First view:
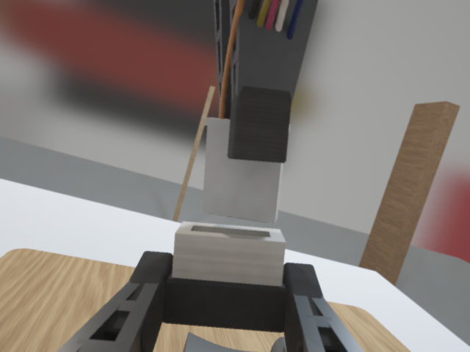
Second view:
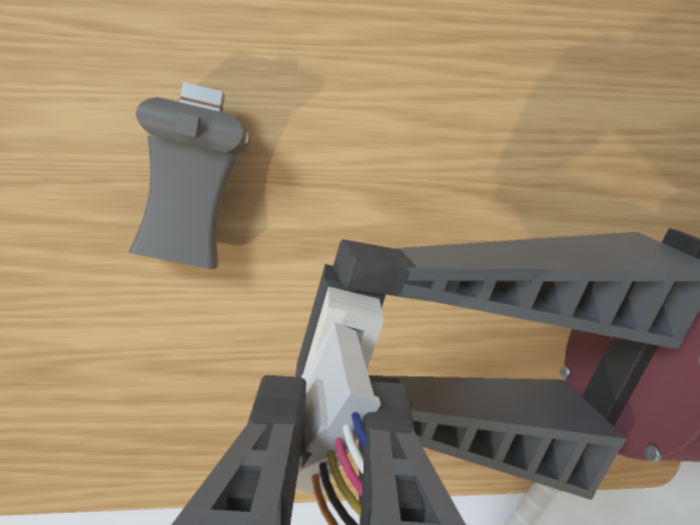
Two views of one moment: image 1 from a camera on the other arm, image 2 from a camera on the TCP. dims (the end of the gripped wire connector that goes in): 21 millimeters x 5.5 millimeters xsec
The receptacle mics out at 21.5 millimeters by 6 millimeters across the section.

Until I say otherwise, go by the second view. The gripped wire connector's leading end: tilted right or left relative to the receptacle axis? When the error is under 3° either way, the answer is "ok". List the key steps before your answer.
Leading end at [322, 362]
20 mm back along its center line: [330, 420]
If it were straight, that would be at [320, 419]
The difference has a component of 10.0 px right
At about 5.26 px/mm, that's 10.0 / 5.26 = 1.9 mm
Its tail end leans asin(1.9 / 20) = 5° that way, so its leading end points left
Answer: Left
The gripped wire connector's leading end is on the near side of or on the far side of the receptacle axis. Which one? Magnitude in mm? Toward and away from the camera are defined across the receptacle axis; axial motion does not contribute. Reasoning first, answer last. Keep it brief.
The second view: leading end at [322, 362], receptacle at [339, 366]
The first view: leading end at [239, 215], receptacle at [230, 231]
Let g be the gap along the axis, d the offset away from the second view's camera, and s the offset to the right in the second view
s ≈ -3.9 mm
In the second view it looks -1.0 mm out along the axis: 0.53 g + 0.85 d + 0.03 s = -1.0
In the first view it looks 4.5 mm out along the axis: 0.97 g - 0.07 d - 0.25 s = 4.5
Solving: g = 3.4 mm, d = -3.2 mm
Answer: 3.2 mm to the near side
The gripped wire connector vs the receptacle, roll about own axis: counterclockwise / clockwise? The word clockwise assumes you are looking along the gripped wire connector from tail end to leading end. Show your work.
Across its leading end, its midline runs from [311, 358] to [333, 367]
Matched to the receptacle, that would run from [310, 360] to [334, 364]
So it's rolled about 13° clockwise
Answer: Clockwise
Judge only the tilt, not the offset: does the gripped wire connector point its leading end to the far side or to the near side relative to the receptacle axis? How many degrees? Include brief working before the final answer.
If it were straight, the gripped wire connector would be seen about 32° from end-on
It's seen about 33° from end-on
Its tail end leans 33 - 32 = 1° to the far side, so its leading end points to the near side
Answer: 1° to the near side
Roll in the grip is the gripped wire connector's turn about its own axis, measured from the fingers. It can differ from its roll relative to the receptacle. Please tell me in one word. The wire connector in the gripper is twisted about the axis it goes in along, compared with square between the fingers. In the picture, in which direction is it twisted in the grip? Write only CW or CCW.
CW
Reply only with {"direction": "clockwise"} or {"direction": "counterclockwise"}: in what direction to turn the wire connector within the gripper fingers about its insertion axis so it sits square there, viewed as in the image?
{"direction": "counterclockwise"}
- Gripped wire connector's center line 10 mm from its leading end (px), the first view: [242, 182]
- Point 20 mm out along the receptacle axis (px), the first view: [236, 158]
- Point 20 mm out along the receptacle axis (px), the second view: [340, 421]
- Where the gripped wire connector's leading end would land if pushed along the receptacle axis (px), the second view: [323, 354]
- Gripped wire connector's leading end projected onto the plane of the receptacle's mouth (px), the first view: [238, 227]
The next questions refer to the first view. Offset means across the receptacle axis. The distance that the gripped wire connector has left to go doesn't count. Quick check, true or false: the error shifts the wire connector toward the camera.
False
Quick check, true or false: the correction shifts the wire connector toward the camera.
True
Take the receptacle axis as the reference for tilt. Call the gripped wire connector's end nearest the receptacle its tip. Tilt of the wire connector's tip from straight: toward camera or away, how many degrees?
Away, 6°
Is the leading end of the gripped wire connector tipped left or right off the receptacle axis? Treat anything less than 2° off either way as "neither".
neither
